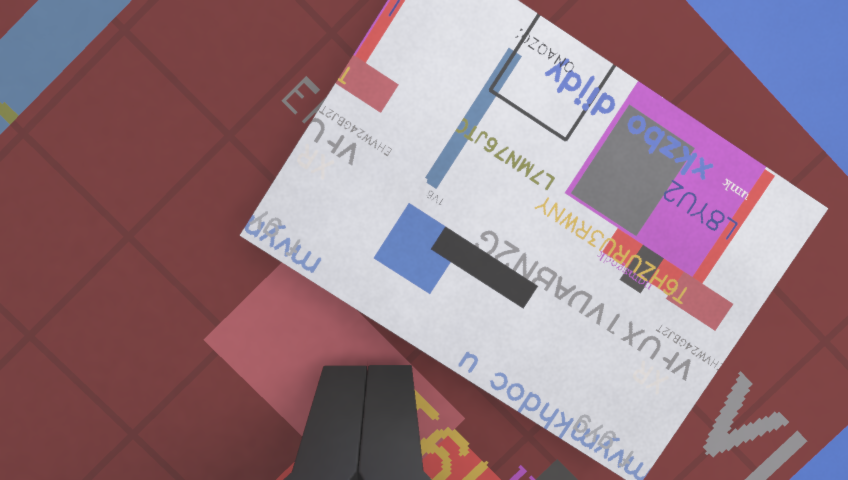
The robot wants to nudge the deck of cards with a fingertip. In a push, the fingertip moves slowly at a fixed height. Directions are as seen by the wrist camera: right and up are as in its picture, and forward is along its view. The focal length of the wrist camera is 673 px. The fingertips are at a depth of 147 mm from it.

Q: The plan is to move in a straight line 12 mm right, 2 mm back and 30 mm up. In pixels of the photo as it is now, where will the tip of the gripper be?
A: (421, 259)

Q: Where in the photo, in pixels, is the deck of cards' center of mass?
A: (527, 219)

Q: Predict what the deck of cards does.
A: It slides, and turns clockwise by about 15° (seen from above).
